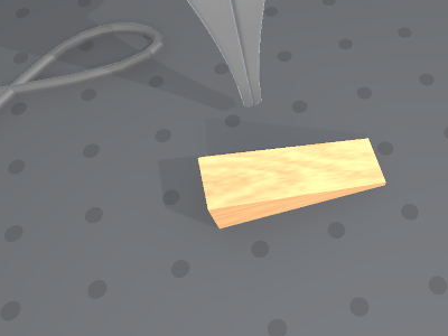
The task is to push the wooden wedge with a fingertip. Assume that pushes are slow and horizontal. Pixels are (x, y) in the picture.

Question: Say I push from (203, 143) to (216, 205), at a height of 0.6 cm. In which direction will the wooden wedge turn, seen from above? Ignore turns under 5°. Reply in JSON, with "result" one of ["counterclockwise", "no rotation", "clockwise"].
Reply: {"result": "counterclockwise"}
